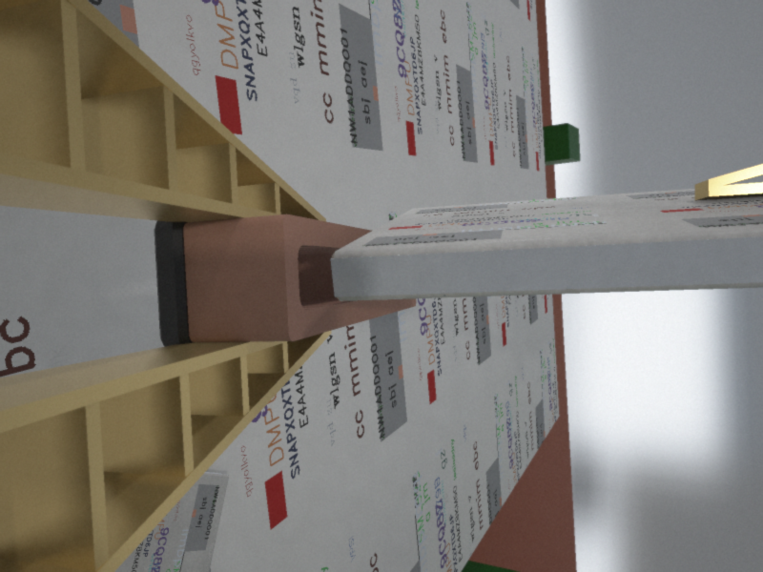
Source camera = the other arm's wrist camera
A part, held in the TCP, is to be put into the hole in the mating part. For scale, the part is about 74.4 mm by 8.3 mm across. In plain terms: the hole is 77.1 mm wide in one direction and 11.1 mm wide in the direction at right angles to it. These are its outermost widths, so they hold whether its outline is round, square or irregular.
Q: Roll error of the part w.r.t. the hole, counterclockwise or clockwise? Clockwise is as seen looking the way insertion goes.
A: Counterclockwise
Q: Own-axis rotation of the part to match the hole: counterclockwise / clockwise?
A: Clockwise
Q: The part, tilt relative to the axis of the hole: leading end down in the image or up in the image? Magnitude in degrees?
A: 0 degrees
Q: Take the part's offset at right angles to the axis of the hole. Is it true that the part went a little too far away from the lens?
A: No
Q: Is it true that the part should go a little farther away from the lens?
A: Yes
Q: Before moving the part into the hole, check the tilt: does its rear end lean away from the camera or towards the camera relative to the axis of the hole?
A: Away
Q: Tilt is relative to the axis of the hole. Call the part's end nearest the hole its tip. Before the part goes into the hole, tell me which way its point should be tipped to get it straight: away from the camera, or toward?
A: Away
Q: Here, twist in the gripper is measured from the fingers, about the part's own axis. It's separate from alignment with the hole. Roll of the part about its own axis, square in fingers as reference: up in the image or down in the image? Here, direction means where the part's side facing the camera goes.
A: Down
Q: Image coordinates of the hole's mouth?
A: (370, 274)
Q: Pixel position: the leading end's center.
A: (383, 242)
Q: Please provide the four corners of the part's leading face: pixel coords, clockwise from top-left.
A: (330, 255), (411, 210), (413, 235), (335, 299)
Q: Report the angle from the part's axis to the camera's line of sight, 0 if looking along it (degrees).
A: 77 degrees
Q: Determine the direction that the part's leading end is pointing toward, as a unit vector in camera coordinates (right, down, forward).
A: [-0.97, 0.04, 0.24]
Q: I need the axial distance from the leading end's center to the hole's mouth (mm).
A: 4.4 mm
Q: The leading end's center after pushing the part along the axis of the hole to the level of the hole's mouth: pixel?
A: (365, 244)
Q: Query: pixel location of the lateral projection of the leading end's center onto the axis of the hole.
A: (388, 273)
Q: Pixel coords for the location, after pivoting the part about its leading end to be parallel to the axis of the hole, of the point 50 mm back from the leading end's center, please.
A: (625, 227)
